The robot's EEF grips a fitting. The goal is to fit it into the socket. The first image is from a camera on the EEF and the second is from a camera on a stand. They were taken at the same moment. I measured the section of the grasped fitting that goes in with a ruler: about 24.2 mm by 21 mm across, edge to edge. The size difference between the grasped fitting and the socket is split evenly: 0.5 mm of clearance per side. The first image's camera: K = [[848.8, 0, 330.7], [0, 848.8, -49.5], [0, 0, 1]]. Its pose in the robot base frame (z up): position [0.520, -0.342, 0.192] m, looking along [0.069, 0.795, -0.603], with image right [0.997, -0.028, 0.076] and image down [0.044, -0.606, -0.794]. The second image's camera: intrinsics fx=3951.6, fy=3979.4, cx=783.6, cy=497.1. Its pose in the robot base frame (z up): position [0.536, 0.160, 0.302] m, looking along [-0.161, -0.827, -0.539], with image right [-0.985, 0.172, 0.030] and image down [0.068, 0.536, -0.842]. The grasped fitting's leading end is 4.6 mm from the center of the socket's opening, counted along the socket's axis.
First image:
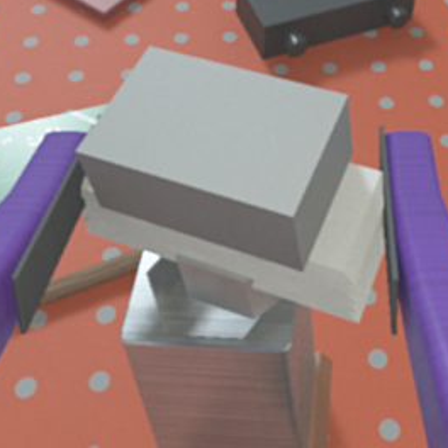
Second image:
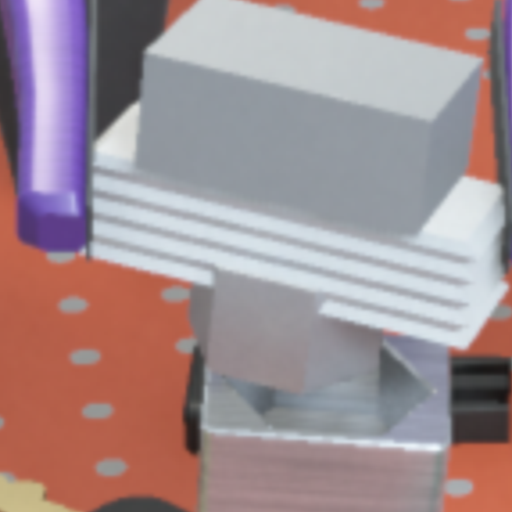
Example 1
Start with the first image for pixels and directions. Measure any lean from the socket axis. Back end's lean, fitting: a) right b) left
b
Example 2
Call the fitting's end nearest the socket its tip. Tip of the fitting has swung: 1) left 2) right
2
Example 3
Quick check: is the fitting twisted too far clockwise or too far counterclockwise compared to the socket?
clockwise
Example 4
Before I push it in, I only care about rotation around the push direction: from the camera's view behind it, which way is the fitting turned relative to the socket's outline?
Clockwise
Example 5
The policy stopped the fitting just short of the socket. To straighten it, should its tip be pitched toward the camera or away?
Its tip should be pitched toward the camera.
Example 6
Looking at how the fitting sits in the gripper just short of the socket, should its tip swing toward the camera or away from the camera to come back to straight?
Its tip should swing 3.3° toward the camera.
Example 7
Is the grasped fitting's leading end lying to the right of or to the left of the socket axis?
right
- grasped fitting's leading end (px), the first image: x=248, y=257
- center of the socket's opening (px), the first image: x=217, y=276
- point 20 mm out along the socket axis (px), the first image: x=204, y=207
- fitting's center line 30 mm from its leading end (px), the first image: x=222, y=156
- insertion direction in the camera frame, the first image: [0.03, 0.80, 0.60]
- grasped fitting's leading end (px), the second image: x=281, y=350
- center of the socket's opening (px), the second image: x=328, y=382
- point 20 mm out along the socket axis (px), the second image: x=341, y=238
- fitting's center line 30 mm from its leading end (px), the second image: x=309, y=121
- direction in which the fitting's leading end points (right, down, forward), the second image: [-0.17, 0.87, 0.46]
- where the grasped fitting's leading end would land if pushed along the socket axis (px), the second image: x=279, y=383
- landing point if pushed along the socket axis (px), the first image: x=251, y=272
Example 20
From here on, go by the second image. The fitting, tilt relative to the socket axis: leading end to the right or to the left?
left
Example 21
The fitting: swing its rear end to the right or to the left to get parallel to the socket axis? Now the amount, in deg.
left, 2.1°
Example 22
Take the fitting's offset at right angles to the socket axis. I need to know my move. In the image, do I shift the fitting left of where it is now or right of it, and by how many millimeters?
Right of it, 6.0 mm
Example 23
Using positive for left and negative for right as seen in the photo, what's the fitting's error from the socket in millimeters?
+6.0 mm
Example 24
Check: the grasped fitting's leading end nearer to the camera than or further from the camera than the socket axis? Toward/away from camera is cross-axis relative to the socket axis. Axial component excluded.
nearer
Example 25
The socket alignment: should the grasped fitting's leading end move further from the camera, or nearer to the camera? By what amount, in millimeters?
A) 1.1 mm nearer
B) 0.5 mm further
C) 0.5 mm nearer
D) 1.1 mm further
D
